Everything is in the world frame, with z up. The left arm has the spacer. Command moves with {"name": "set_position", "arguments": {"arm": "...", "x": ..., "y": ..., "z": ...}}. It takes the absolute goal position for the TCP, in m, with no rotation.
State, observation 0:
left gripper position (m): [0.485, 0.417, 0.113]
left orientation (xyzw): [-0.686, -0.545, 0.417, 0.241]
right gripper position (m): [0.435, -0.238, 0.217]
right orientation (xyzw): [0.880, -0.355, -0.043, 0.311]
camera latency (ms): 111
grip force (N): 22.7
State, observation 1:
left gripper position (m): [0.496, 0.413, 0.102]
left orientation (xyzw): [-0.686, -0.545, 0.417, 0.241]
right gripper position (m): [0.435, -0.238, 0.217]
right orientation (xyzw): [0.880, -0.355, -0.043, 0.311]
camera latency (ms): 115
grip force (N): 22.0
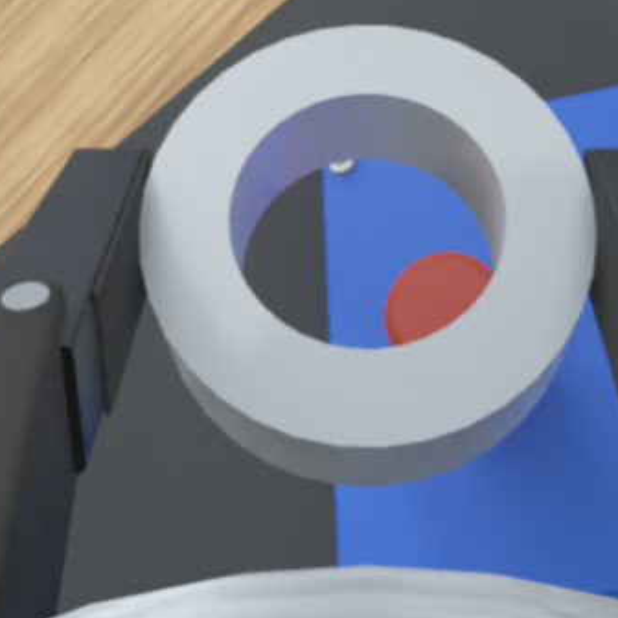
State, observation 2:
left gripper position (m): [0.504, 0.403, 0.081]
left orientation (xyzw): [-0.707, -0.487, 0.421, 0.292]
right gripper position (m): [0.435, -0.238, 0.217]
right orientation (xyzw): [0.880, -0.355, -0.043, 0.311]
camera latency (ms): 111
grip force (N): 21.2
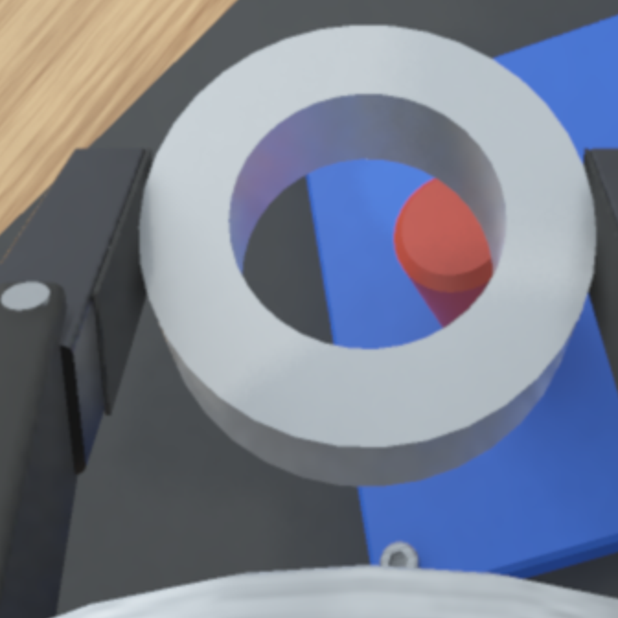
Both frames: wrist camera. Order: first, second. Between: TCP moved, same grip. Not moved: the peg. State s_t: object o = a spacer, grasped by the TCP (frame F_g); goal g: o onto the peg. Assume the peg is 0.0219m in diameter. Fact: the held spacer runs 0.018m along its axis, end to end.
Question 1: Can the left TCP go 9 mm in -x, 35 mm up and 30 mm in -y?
{"name": "set_position", "arguments": {"arm": "left", "x": 0.495, "y": 0.373, "z": 0.116}}
